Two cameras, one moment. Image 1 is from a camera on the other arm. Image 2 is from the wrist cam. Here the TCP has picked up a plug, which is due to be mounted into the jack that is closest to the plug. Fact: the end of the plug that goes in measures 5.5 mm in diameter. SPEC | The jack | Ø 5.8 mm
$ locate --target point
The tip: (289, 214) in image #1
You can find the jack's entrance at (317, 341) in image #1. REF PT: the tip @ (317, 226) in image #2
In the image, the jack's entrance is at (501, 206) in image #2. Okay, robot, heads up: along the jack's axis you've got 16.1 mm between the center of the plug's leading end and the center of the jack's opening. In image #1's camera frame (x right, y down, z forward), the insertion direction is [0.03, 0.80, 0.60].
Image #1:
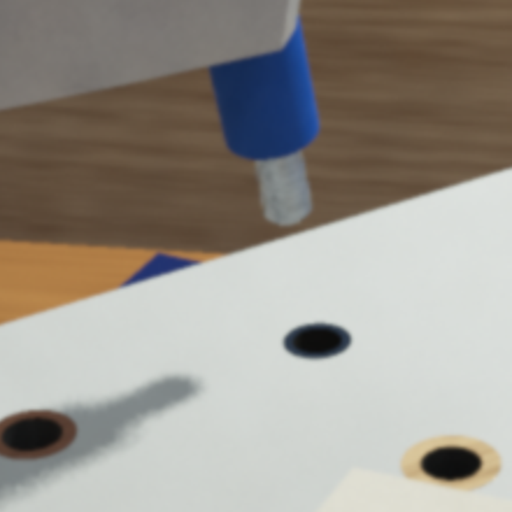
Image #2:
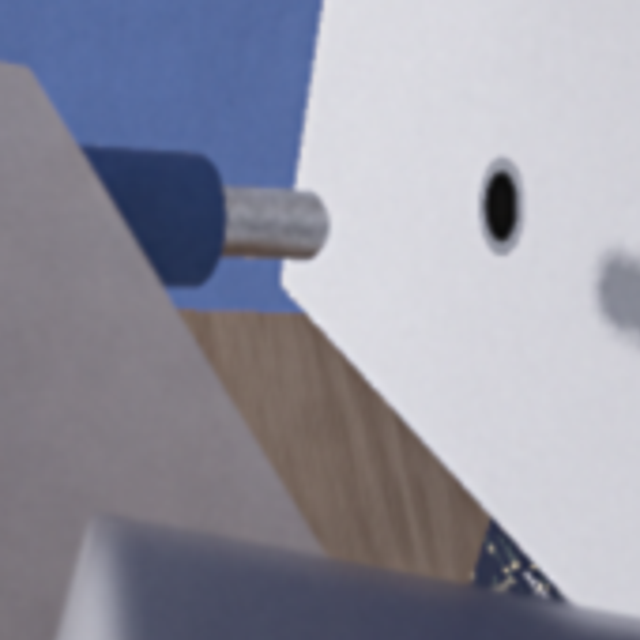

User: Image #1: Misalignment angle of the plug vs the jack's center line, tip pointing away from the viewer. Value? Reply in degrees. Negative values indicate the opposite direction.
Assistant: 8
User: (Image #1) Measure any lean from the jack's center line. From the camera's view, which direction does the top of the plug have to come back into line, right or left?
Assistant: Right
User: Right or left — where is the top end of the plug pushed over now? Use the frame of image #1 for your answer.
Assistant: It is pushed over to the left.
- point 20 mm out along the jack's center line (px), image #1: (308, 184)
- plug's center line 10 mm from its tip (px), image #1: (273, 139)
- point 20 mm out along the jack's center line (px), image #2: (265, 196)
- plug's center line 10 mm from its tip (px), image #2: (204, 220)
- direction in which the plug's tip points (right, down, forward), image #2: [0.92, 0.09, 0.37]
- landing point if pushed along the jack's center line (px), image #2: (508, 233)
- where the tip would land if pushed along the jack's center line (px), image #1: (296, 339)
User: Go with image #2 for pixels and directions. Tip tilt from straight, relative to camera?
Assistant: 10° away from the camera.
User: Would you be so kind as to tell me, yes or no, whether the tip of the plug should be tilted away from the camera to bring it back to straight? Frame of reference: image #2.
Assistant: No
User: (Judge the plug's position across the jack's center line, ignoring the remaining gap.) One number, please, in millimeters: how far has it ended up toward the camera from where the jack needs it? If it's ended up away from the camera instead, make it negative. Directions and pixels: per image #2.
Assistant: +1 mm
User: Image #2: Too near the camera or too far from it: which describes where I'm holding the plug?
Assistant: Too near the camera.
